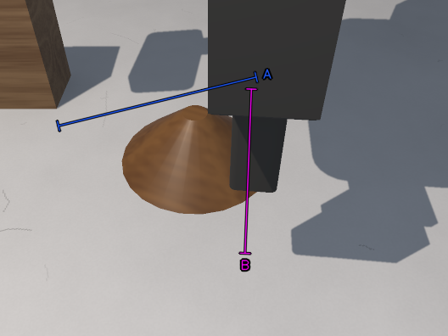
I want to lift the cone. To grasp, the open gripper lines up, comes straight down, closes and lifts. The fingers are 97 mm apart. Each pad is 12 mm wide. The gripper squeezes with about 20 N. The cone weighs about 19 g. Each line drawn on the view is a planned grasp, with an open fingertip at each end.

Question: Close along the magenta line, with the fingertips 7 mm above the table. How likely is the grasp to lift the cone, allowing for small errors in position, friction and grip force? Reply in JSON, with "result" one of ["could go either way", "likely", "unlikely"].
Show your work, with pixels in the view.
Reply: Open fingertips: (245, 253) and (251, 89)
Way in: clear.
The fingers overlap it by 7 mm from their tips.
They meet a corner or a slope.
That's too steep for friction to hold.
Answer: {"result": "unlikely"}
